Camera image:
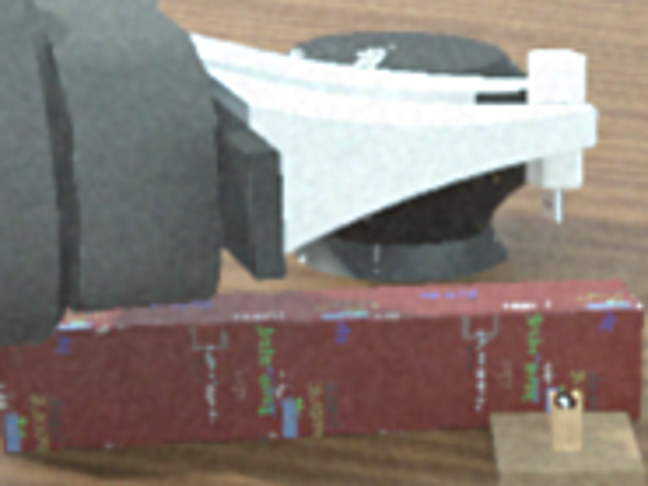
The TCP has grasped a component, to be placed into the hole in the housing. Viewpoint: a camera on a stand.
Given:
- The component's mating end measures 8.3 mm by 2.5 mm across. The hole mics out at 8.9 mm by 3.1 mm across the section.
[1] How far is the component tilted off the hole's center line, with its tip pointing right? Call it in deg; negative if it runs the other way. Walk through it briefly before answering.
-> Tip at (551, 219)
30 mm back along its center line: (557, 68)
If it were straight, that would be at (553, 70)
The difference has a component of 4.2 px right
At about 5.06 px/mm, that's 4.2 / 5.06 = 0.8 mm
Its tail end leans asin(0.8 / 30) = 2° that way, so its tip points left
Answer: -2
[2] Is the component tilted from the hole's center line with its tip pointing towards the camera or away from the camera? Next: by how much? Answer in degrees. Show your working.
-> If it were straight, the component would be seen about 75° from end-on
It's seen about 79° from end-on
Its tail end leans 79 - 75 = 4° away from the camera, so its tip points towards the camera
Answer: 4° towards
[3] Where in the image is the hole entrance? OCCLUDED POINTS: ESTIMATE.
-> (565, 400)
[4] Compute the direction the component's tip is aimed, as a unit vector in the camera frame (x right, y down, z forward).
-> [-0.06, 0.92, 0.38]
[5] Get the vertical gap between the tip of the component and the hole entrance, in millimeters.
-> 38.6
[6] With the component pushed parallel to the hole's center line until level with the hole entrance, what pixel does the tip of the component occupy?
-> (550, 400)
